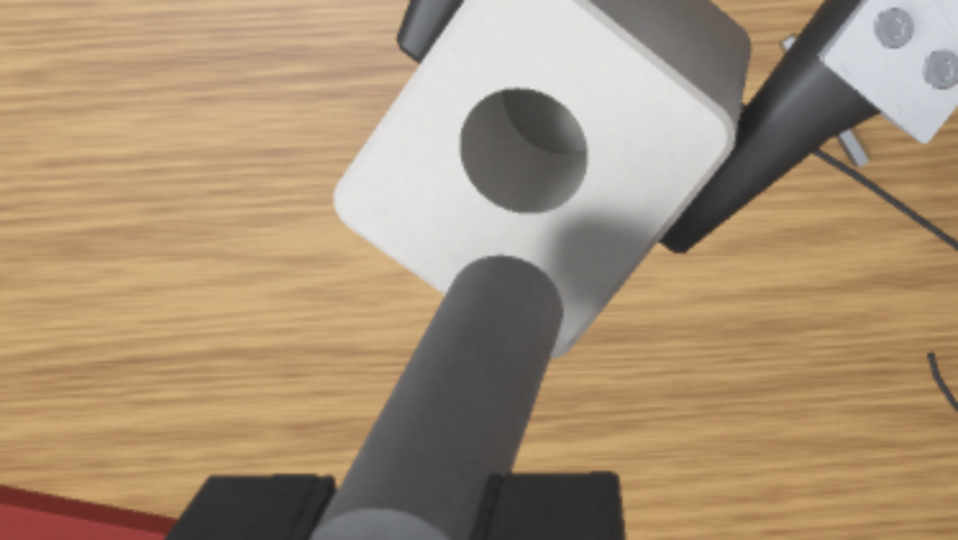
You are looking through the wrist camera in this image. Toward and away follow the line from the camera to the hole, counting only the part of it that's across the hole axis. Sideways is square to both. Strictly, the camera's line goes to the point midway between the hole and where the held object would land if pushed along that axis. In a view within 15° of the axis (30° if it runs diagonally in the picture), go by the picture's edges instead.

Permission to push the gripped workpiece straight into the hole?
Not yet. Shift the gripped workpiece 7.4 mm left and 10.5 mm to the near side. Then guide it straight in.
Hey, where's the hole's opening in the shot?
(523, 152)
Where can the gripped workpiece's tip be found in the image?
(505, 309)
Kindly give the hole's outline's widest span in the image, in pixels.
133
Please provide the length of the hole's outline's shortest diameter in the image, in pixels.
121
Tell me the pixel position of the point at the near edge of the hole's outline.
(555, 98)
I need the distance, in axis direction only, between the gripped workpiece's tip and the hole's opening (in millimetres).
20.0
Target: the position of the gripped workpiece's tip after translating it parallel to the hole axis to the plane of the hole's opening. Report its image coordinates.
(535, 251)
